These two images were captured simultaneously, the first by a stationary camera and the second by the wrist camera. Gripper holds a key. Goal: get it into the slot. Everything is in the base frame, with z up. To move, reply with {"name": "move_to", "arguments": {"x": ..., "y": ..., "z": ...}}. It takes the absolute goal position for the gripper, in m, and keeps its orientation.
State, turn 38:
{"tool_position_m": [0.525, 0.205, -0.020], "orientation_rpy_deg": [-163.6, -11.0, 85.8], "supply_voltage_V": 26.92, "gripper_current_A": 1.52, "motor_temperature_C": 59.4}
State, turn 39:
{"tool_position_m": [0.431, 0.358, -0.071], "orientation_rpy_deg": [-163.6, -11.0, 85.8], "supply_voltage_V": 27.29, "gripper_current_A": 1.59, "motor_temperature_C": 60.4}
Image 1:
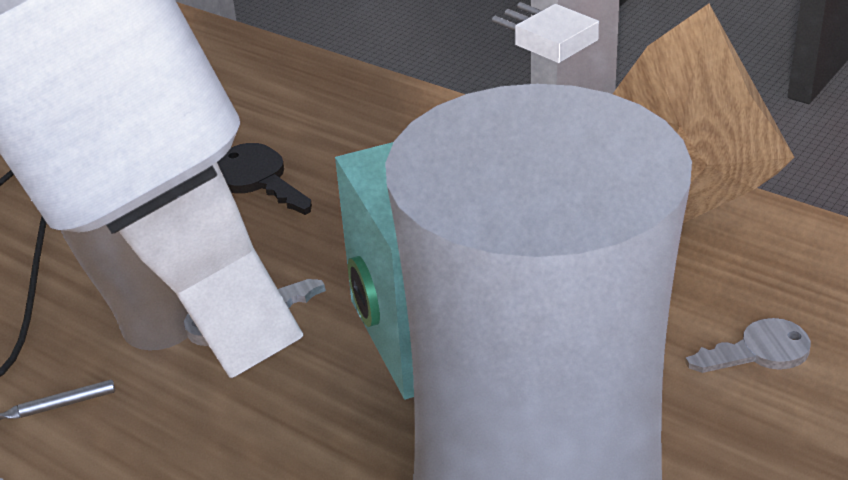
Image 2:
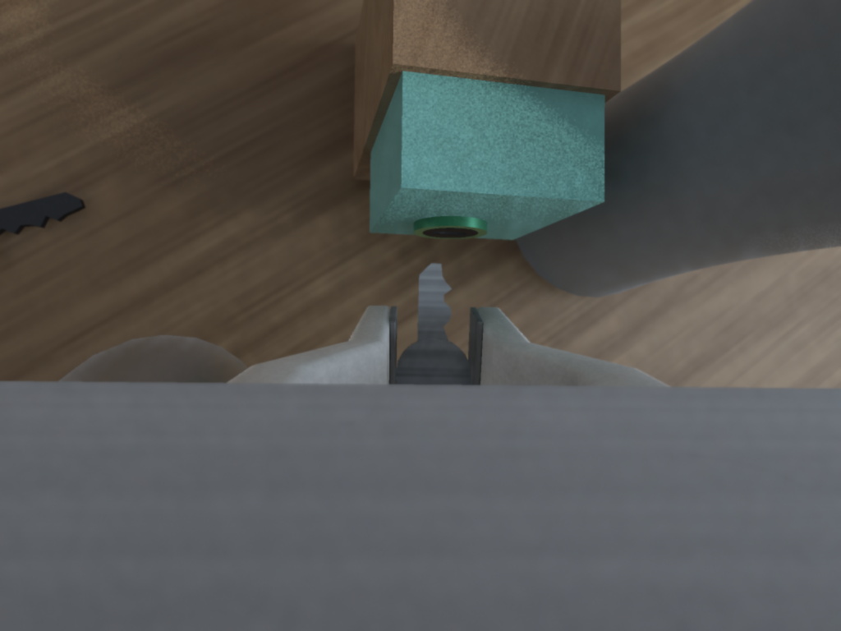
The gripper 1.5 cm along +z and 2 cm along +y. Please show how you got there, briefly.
Now at [0.431, 0.358, -0.071]
Move by [0.000, 0.020, 0.015]
x: 0.431 + 0.000 = 0.431
y: 0.358 + 0.020 = 0.378
z: -0.071 + 0.015 = -0.056
Answer: {"name": "move_to", "arguments": {"x": 0.431, "y": 0.378, "z": -0.056}}

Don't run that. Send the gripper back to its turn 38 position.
{"name": "move_to", "arguments": {"x": 0.525, "y": 0.205, "z": -0.020}}
